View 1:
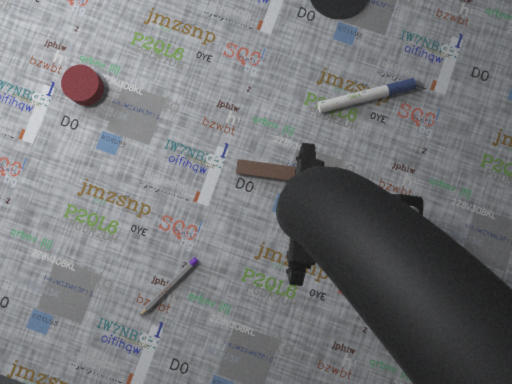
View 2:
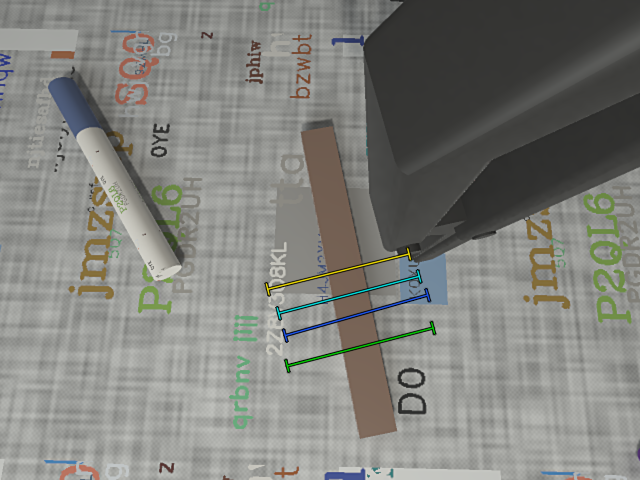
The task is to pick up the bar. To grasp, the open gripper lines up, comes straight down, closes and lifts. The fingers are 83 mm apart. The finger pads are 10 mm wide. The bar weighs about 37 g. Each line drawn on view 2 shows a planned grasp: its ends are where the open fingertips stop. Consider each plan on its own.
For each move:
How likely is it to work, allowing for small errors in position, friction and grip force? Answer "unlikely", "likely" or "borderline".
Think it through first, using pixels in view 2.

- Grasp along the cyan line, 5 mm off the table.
Open fingertips: [278, 313] and [419, 276]
Way in: clear.
The fingers overlap it by 7 mm from their tips.
Width at the pads: 19 mm
Once gripped, the pads press on it head-on.
Weight: about 37 g
Center of mass: [344, 270], 14 mm horizontally from the middle of where it's gripped
The pads can hold that.
Answer: likely

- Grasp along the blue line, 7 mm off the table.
Open fingertips: [285, 335] and [427, 295]
Way in: clear.
The fingers overlap it by 5 mm from their tips.
Width at the pads: 19 mm
Once gripped, the pads press on it head-on.
Weight: about 37 g
Center of mass: [344, 270], 26 mm horizontally from the middle of where it's gripped
The pads can hold that.
Answer: likely
